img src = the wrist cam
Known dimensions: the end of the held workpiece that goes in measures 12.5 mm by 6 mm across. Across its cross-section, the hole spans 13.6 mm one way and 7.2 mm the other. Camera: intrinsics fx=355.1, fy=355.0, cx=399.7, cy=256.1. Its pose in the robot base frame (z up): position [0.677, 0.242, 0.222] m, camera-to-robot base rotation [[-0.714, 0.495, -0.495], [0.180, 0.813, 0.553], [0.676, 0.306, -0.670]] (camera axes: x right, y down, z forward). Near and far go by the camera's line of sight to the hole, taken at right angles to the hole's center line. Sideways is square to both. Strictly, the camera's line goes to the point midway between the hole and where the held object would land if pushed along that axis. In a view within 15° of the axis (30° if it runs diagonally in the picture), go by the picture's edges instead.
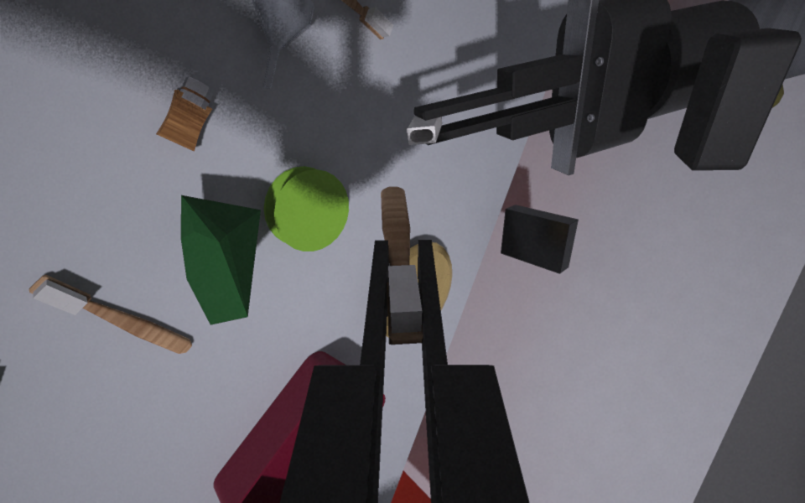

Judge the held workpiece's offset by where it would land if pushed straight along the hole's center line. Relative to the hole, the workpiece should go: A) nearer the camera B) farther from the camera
A
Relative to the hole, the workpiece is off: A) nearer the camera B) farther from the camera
B
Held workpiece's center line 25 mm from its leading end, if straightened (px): [381, 212]
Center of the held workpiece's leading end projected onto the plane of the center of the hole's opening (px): [405, 162]
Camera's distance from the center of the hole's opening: 21.6 cm
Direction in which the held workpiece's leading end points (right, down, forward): [-0.06, -0.61, 0.79]
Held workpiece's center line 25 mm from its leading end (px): [394, 214]
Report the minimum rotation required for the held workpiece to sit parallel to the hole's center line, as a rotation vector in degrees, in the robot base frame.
[2, 14, -4]
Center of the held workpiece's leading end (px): [392, 189]
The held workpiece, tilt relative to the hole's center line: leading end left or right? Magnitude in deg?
13.9 deg left
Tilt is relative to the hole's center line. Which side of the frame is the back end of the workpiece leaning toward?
Right
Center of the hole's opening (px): [421, 135]
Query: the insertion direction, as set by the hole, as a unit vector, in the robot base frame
[-0.81, 0.00, -0.58]
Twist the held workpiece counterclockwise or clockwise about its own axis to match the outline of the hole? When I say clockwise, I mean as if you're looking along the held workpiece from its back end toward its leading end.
Counterclockwise
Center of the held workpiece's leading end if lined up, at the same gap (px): [410, 160]
